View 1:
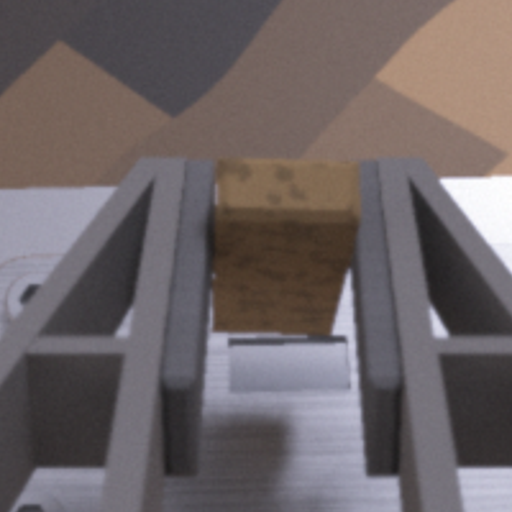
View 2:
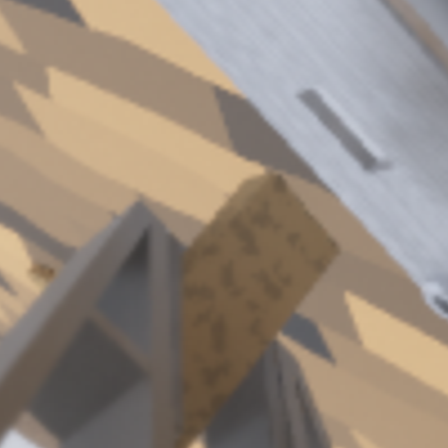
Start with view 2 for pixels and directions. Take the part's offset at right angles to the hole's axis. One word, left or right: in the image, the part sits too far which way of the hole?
right
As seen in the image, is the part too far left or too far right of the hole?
Too far right
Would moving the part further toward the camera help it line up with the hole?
Yes
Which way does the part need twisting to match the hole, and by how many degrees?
Counterclockwise, 2°
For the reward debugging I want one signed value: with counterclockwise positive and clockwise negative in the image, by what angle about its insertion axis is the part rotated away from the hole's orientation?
-2°
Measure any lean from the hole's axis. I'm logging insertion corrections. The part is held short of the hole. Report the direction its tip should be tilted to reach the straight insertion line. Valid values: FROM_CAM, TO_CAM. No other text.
TO_CAM
